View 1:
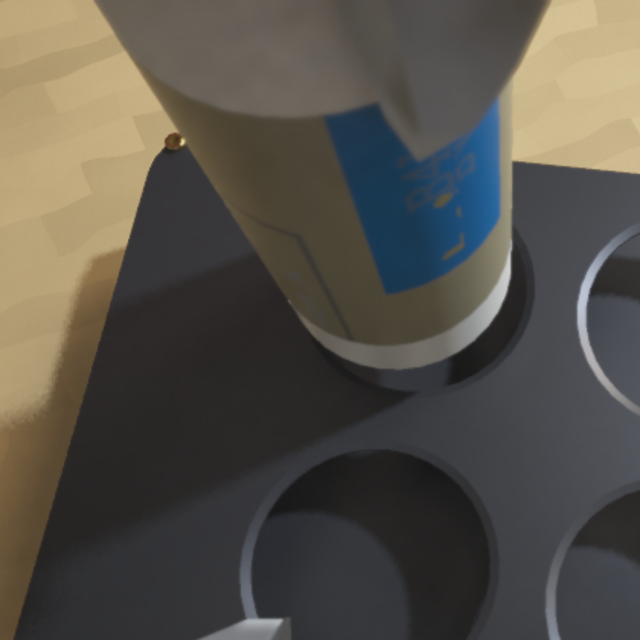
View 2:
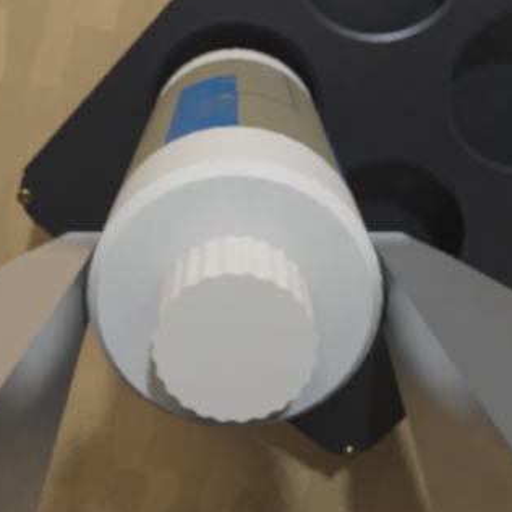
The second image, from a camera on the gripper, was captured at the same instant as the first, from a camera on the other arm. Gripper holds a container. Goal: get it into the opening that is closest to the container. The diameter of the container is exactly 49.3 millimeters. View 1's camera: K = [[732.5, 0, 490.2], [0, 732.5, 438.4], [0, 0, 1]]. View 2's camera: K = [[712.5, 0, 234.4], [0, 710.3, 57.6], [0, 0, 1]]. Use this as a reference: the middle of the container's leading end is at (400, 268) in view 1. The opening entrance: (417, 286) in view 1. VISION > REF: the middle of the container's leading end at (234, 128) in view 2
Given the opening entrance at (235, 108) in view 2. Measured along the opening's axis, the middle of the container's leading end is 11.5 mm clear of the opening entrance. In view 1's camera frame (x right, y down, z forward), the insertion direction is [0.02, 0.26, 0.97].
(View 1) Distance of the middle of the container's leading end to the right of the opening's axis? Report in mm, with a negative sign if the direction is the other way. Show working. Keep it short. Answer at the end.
Leading end at (400, 268), opening at (417, 286)
Gap along the axis ≈ 11.5 mm
Pushed straight in, it lands at (407, 292)
Its miss has a component of 11.6 px left
Scale that way ≈ 4.19 px/mm
Offset = 11.6 / 4.19 = 2.8 mm
Final answer: -2.8
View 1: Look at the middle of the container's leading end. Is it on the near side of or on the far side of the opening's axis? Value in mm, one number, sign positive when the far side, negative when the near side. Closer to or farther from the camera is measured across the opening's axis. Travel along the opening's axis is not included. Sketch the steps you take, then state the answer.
View 1: leading end at (400, 268), opening at (417, 286)
View 2: leading end at (234, 128), opening at (235, 108)
Let g be the gap along the axis, d the offset away from view 1's camera, and s the offset to the right in view 1
s ≈ -2.8 mm
In view 1 it looks 4.6 mm out along the axis: 0.46 g + 0.89 d + 0.01 s = 4.6
In view 2 it looks -0.2 mm across the axis (right is positive): -0.95 d + 0.32 s = -0.2
Solving: g = 11.5 mm, d = -0.7 mm
Final answer: -0.7
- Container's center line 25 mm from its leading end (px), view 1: (382, 205)
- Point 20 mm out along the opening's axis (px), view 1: (406, 243)
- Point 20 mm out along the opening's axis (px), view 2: (235, 127)
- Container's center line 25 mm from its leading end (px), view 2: (234, 155)
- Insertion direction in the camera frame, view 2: [0.00, -0.20, 0.98]
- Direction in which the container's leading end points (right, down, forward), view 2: [0.00, -0.20, 0.98]
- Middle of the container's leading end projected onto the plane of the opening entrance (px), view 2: (234, 117)
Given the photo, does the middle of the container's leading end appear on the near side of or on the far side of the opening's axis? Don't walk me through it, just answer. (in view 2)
Far side
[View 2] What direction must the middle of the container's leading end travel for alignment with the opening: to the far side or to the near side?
Near side
